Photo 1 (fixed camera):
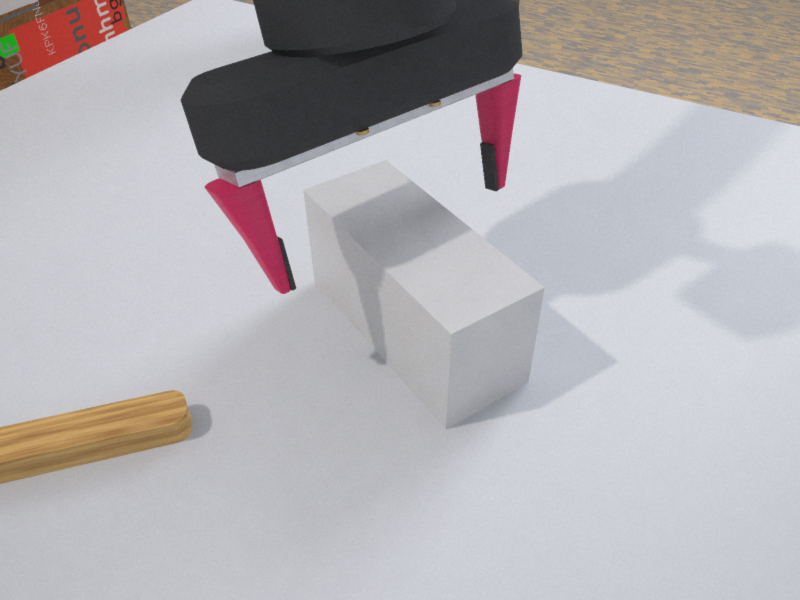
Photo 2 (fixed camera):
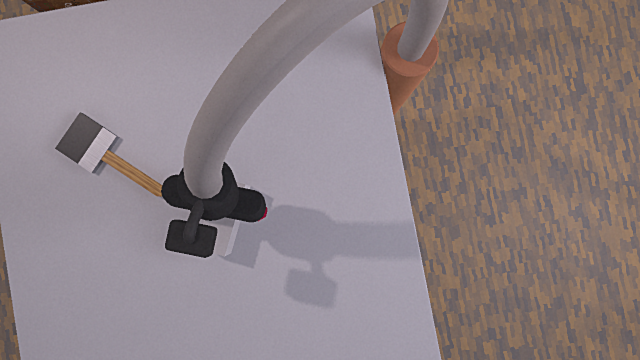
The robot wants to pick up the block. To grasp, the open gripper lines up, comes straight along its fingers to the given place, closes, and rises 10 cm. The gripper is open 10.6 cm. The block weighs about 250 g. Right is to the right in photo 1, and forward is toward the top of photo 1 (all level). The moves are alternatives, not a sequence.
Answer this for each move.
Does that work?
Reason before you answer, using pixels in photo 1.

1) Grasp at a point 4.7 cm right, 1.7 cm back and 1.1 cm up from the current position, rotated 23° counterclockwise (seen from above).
Open fingertips: (460, 320) and (561, 173)
Their height above the table: 6.3 cm
Way in: clear.
Between the pads: nothing. They close 0.7 cm short of it.
Answer: No

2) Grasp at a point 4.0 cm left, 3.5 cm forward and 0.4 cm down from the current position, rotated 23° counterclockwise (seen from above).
Open fingertips: (243, 260) and (371, 144)
Their height above the table: 4.8 cm
Way in: clear.
The fingers overlap it by 0.6 cm from their tips.
They only catch its edge, so the first finger pushes it aside.
Answer: No

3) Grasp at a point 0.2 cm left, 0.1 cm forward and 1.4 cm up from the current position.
Open fingertips: (282, 256) and (487, 162)
Their height above the table: 6.6 cm
Way in: clear.
Between the pads: nothing. They close 1.0 cm short of it.
Answer: No

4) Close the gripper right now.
Open fingertips: (292, 286) and (490, 190)
Their height above the table: 5.2 cm
Way in: clear.
The fingers overlap it by 0.5 cm from their tips.
Width at the pads: 4.4 cm
Once gripped, the pads press on it head-on.
Weight: about 250 g
Center of mass: (413, 284)
The pads can hold that.
Answer: Yes

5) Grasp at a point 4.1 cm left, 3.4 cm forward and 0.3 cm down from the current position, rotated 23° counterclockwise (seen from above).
Open fingertips: (238, 260) and (367, 144)
Their height above the table: 4.9 cm
Way in: clear.
The fingers overlap it by 0.5 cm from their tips.
They meet a corner or a slope.
That's too steep for friction to hold.
Answer: No
